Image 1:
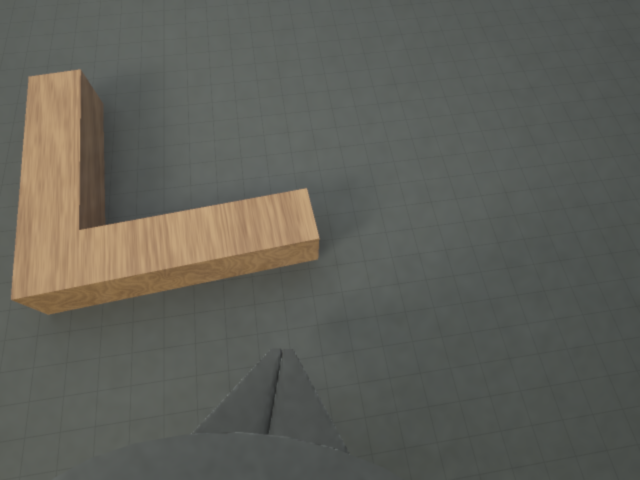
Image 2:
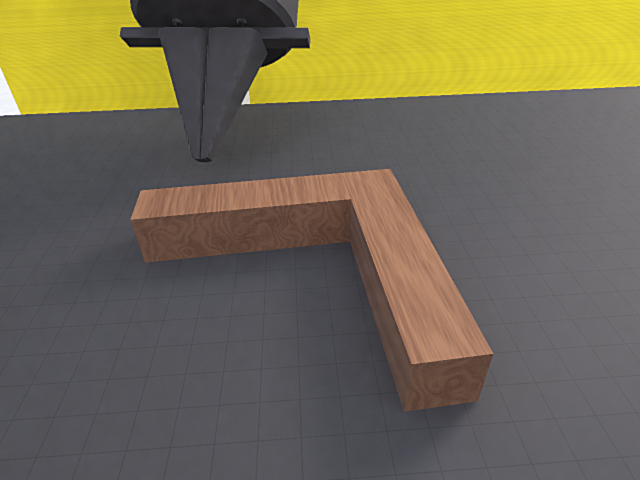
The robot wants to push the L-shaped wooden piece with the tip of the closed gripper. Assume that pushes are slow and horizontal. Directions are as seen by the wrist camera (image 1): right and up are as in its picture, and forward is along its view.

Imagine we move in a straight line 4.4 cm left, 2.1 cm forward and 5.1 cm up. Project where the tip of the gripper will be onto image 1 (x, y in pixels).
(177, 212)

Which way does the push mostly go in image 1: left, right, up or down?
up

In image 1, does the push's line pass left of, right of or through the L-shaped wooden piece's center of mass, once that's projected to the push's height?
Right of it

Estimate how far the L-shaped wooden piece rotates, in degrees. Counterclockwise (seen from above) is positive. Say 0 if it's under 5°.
10
